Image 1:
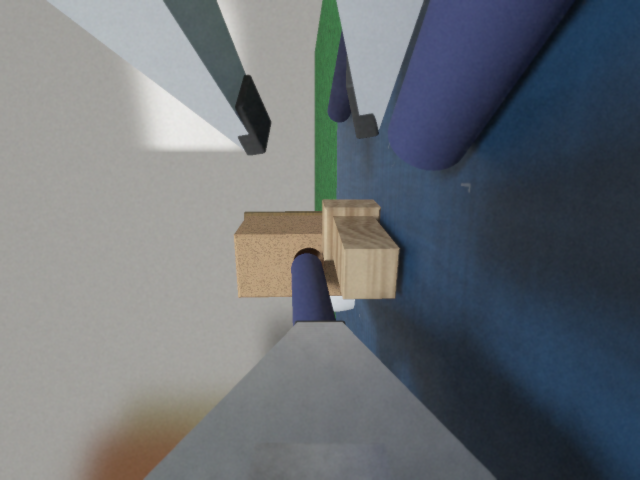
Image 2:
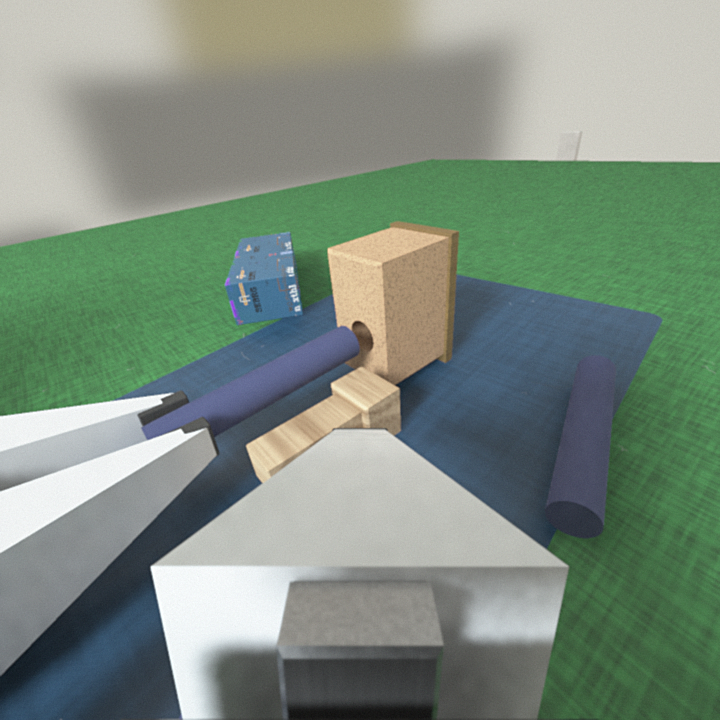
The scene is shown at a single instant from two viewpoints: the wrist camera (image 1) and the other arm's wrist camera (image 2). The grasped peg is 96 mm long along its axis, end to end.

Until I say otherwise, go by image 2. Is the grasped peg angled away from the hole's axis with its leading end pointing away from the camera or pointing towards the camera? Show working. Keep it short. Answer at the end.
If it were straight, the grasped peg would be seen about 59° from end-on
It's seen about 62° from end-on
Its rear end leans 62 - 59 = 3° away from the camera, so its leading end points towards the camera
So: towards
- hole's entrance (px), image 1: (308, 262)
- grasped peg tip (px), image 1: (306, 268)
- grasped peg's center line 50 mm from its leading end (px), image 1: (313, 316)
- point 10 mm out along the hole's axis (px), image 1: (309, 268)
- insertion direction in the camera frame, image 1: [-0.05, -0.29, 0.95]
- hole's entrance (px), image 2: (362, 336)
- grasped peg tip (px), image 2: (348, 341)
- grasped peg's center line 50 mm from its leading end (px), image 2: (260, 388)
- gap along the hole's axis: 9.0 mm
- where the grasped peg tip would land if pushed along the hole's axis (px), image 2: (361, 334)
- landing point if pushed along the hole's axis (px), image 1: (306, 262)
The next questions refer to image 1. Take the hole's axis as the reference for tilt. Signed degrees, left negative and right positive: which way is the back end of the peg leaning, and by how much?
+3°
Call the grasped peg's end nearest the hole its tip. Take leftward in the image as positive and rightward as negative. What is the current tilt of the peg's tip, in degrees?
3°
